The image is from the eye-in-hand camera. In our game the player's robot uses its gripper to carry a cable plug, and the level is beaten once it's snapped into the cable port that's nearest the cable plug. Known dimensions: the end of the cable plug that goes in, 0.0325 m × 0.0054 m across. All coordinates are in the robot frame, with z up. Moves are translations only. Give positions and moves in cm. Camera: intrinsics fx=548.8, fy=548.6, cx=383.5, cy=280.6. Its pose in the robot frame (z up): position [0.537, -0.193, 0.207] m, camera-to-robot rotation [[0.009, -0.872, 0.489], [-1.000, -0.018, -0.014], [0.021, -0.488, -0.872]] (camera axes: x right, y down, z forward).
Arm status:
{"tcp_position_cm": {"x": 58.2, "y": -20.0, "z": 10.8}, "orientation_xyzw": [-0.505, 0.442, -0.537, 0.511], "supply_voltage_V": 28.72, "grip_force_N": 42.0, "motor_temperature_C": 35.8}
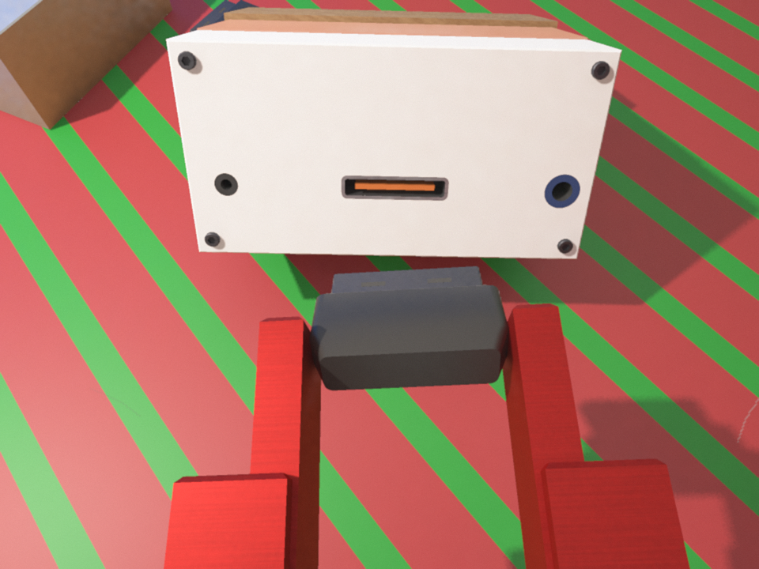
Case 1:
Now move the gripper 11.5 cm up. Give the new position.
{"x": 58.2, "y": -20.0, "z": 22.3}
